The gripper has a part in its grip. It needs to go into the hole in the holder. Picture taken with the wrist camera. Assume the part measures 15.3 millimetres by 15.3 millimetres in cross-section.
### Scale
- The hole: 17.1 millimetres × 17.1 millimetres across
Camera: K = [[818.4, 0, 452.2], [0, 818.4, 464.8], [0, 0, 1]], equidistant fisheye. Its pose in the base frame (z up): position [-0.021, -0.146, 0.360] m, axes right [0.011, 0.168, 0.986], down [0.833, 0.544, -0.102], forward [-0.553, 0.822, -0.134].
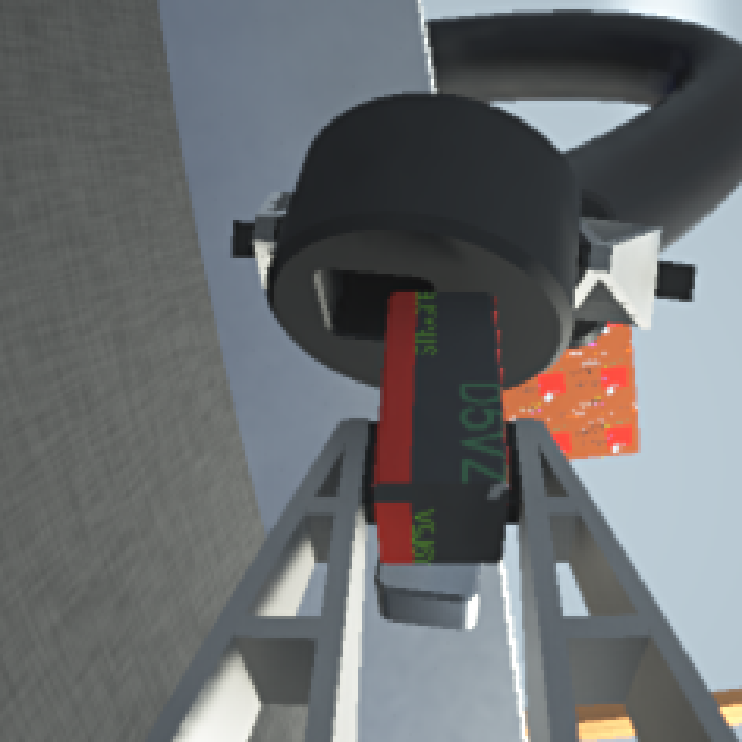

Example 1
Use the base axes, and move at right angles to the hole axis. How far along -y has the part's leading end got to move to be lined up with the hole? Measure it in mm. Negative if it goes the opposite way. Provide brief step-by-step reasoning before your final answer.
Move right ≈ -10.3 mm, along [0.12, 0.33, 0.94]
Move farther from the camera ≈ 3.4 mm, along [-0.18, 0.93, -0.31]
y: -10.3 × 0.33 + 3.4 × 0.93 = -0.2 mm
=> +0.2
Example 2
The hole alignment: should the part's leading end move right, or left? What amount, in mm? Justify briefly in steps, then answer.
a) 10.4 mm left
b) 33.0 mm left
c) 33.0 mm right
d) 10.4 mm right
Tip at (441, 334), hole at (377, 308)
Gap along the axis ≈ 4.8 mm
Pushed straight in, it lands at (446, 309)
Its miss has a component of 67.3 px right
Scale that way ≈ 6.5 px/mm
Offset = 67.3 / 6.5 = 10.4 mm
=> a
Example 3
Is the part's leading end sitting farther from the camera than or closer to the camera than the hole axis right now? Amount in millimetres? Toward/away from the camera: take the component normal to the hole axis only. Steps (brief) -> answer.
Tip at (441, 334), hole at (377, 308)
Gap along the axis ≈ 4.8 mm
Pushed straight in, it lands at (446, 309)
Its miss has a component of 12.6 px closer to the camera
Scale that way ≈ 3.68 px/mm
Offset = 12.6 / 3.68 = 3.4 mm
=> Closer, 3.4 mm
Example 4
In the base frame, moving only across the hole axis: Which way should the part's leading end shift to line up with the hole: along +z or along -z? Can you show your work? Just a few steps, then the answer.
Move right ≈ -10.3 mm, along [0.12, 0.33, 0.94]
Move farther from the camera ≈ 3.4 mm, along [-0.18, 0.93, -0.31]
z: -10.3 × 0.94 + 3.4 × -0.31 = -10.7 mm
=> -z
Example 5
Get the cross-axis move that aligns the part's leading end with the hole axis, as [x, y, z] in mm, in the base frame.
[-1.8, -0.2, -10.7]
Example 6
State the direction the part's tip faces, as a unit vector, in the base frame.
[-0.99, 0.17, -0.03]
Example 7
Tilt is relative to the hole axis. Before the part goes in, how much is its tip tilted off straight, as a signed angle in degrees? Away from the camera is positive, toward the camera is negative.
+20°
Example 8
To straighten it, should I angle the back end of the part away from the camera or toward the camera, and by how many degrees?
Away from the camera, 20 degrees
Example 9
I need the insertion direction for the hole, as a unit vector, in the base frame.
[-0.98, -0.13, 0.17]
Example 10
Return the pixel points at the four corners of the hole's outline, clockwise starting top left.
(316, 270), (430, 280), (433, 344), (331, 334)
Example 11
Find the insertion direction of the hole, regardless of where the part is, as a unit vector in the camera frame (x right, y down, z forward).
[0.13, -0.90, 0.41]
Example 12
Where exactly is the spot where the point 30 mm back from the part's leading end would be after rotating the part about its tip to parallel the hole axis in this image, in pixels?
(410, 522)
